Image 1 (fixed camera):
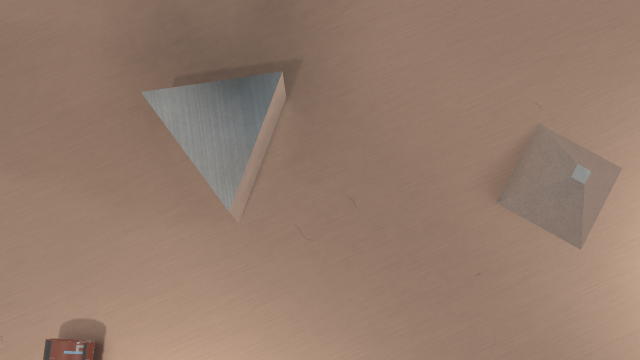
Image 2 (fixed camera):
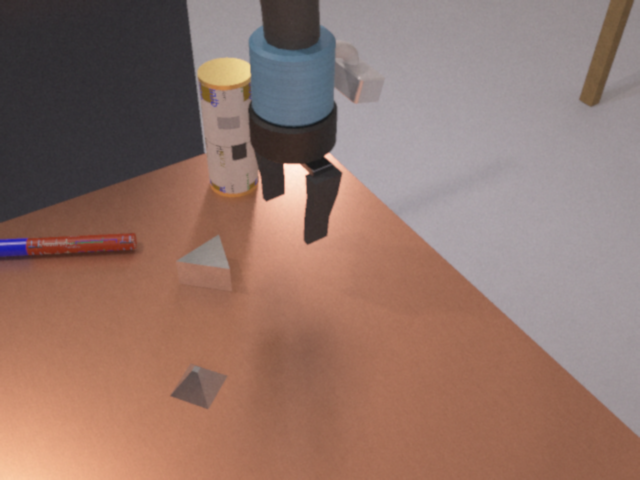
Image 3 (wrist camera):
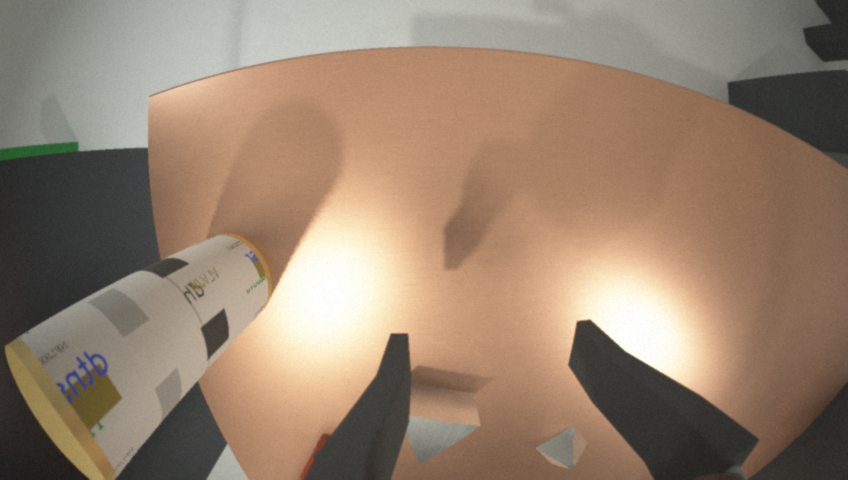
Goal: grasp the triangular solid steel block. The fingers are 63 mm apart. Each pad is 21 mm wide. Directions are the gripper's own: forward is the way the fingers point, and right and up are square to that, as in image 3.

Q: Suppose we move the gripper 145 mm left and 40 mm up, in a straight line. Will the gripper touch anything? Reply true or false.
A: true

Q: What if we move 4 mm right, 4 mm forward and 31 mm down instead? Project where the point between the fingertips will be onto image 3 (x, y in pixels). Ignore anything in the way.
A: (498, 403)

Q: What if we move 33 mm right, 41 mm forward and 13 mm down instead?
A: (539, 322)
